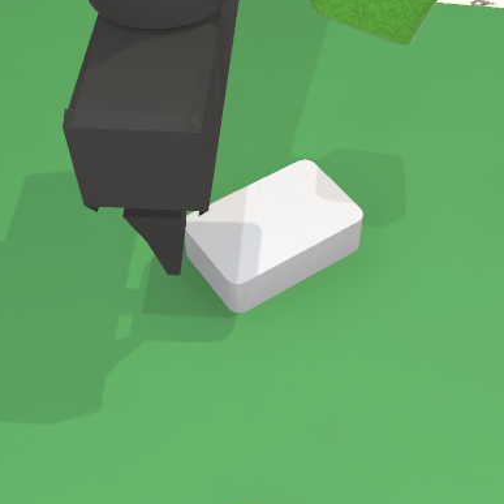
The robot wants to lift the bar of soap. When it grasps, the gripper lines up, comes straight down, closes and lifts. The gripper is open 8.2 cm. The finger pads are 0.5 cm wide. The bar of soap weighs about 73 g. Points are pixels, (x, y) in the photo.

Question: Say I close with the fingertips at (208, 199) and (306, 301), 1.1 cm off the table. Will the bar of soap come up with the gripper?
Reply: Yes
